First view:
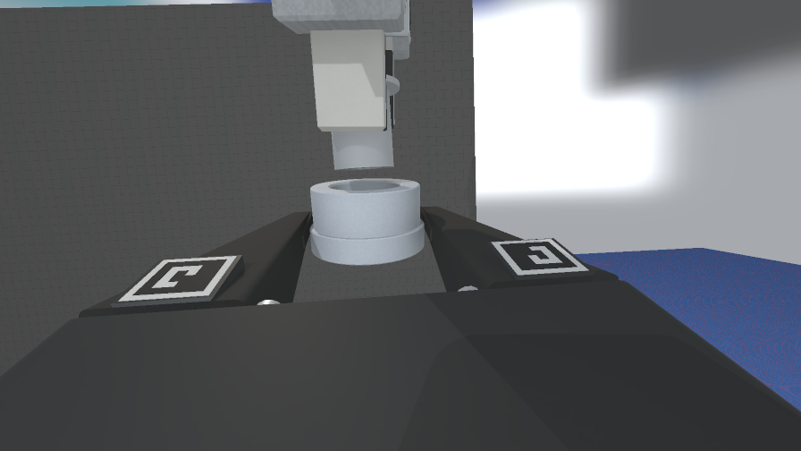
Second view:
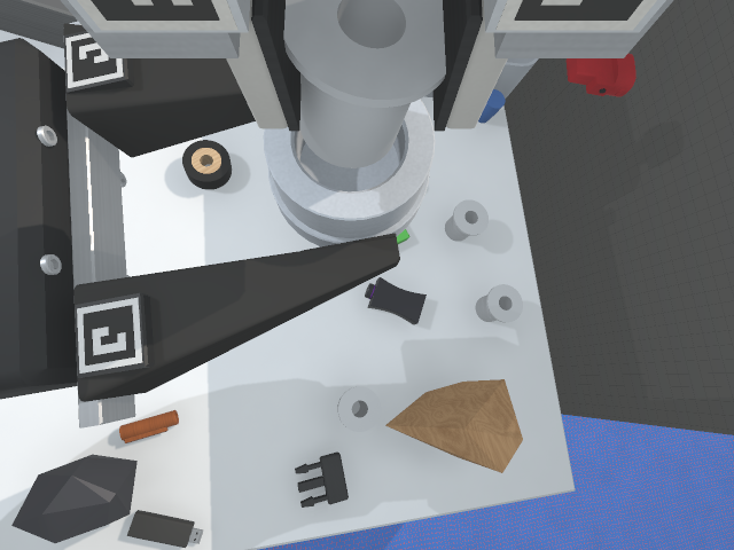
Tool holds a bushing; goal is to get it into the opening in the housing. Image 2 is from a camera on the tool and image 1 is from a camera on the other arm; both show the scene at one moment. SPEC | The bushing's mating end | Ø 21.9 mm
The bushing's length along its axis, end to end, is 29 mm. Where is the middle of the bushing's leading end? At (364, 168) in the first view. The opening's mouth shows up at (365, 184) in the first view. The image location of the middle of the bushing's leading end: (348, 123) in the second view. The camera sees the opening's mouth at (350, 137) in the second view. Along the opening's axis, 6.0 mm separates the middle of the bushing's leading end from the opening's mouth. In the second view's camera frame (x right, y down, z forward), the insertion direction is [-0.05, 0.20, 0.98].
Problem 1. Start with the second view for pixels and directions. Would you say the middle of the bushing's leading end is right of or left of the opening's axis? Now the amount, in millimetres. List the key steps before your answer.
Leading end at (348, 123), opening at (350, 137)
Gap along the axis ≈ 6.0 mm
Pushed straight in, it lands at (348, 137)
Its miss has a component of 1.4 px left
Scale that way ≈ 4.23 px/mm
Offset = 1.4 / 4.23 = 0.3 mm
Answer: Left, 0.3 mm
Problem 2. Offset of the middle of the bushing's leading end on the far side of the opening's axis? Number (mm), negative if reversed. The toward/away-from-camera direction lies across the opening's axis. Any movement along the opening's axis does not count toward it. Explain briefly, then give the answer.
The second view: leading end at (348, 123), opening at (350, 137)
The first view: leading end at (364, 168), opening at (365, 184)
Let g be the gap along the axis, d the offset away from the second view's camera, and s the offset to the right in the second view
s ≈ -0.3 mm
In the second view it looks 3.1 mm out along the axis: 0.48 g + 0.88 d = 3.1
In the first view it looks 5.9 mm out along the axis: 0.99 g + 0.02 d + 0.13 s = 5.9
Solving: g = 6.0 mm, d = 0.3 mm
Answer: 0.3
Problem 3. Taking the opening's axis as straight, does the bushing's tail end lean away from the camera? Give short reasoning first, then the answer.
Leading end at (348, 123)
20 mm back along its center line: (362, 60)
If it were straight, that would be at (349, 63)
The difference has a component of 4.6 px away from the camera
At about 4.93 px/mm, that's 4.6 / 4.93 = 0.9 mm
Its tail end leans asin(0.9 / 20) = 3° that way, so its leading end points toward the camera
Answer: Yes
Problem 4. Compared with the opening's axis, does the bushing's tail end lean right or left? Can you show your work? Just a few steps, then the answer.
Leading end at (348, 123)
20 mm back along its center line: (362, 60)
If it were straight, that would be at (349, 63)
The difference has a component of 13.3 px right
At about 5.58 px/mm, that's 13.3 / 5.58 = 2.4 mm
Its tail end leans asin(2.4 / 20) = 7° that way, so its leading end points left
Answer: Right
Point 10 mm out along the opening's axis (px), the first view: (364, 157)
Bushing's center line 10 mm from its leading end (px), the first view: (362, 140)
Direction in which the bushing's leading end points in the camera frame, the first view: [0.06, 0.99, 0.15]
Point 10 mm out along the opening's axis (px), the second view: (350, 114)
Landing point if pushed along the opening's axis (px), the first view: (365, 184)
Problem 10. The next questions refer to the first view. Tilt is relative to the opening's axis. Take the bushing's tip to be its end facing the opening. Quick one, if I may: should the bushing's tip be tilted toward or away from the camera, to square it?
Away
